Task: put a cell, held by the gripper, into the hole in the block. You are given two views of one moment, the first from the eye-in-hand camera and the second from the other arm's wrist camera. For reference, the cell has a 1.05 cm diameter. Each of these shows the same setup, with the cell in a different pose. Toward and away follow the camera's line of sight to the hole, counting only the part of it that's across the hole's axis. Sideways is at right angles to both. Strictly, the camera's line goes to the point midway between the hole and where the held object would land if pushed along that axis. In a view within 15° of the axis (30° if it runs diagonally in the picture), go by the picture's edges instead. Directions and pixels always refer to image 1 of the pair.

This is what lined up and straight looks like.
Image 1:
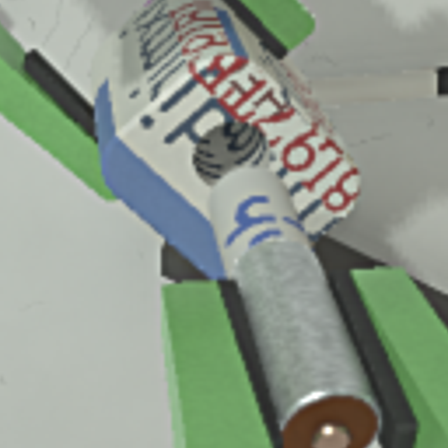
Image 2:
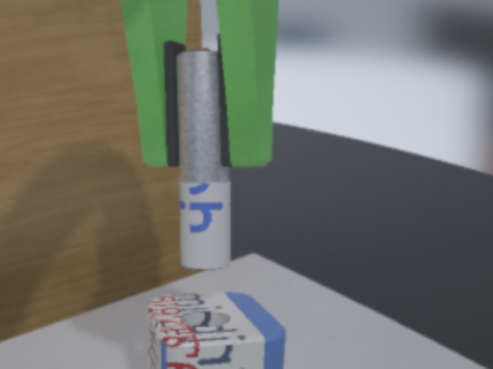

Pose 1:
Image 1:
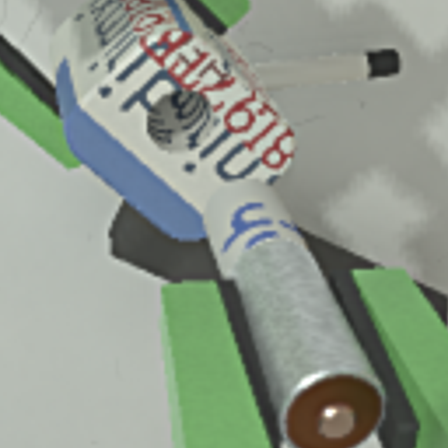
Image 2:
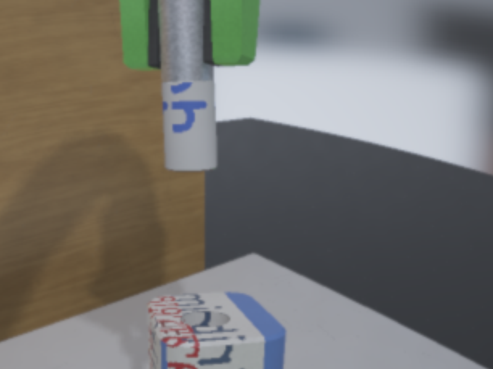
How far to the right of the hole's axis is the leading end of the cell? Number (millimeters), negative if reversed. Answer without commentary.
2.6
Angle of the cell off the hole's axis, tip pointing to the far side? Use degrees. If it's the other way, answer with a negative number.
6
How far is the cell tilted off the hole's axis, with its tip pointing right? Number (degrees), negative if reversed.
0
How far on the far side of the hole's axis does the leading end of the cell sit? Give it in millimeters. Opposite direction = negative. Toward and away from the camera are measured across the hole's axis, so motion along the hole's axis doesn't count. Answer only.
-1.5
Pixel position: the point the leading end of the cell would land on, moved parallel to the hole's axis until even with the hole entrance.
[192, 106]
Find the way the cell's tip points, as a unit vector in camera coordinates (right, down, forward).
[-0.11, -0.26, 0.96]

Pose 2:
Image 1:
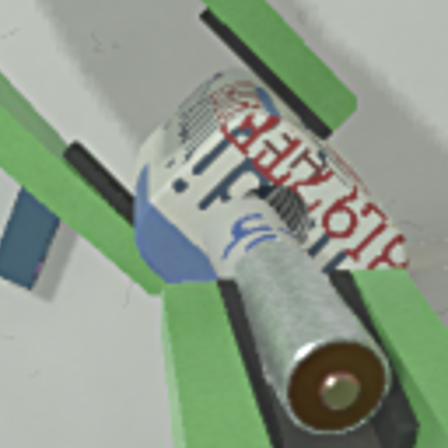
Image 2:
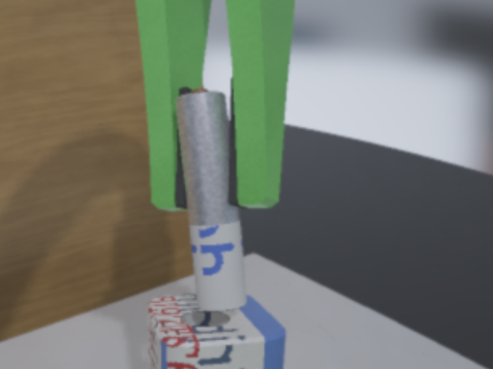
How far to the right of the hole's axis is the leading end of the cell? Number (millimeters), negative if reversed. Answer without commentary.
-3.9
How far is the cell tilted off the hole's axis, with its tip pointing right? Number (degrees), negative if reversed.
-6
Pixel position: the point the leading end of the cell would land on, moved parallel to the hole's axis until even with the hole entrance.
[240, 225]
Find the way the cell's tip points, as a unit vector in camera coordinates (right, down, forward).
[-0.11, -0.13, 0.99]

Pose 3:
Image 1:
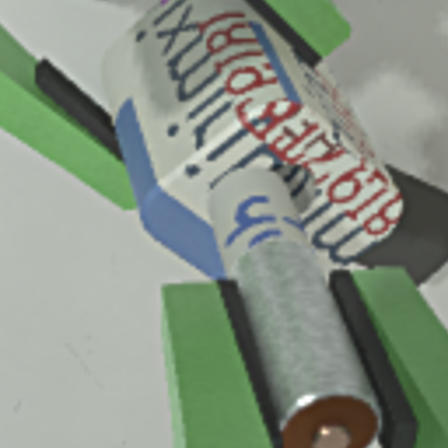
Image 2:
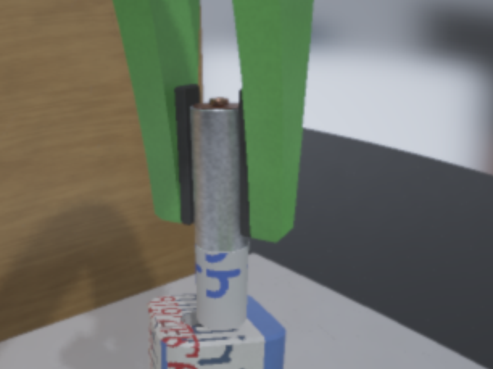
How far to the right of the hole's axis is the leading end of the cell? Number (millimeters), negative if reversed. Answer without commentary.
-3.8
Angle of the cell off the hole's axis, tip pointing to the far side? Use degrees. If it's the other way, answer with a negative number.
13
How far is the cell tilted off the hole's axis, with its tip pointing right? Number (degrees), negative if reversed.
1
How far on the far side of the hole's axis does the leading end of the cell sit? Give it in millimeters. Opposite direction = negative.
-2.6
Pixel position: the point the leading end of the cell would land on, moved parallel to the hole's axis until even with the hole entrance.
[245, 194]
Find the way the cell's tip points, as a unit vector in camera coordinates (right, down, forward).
[-0.09, -0.35, 0.93]
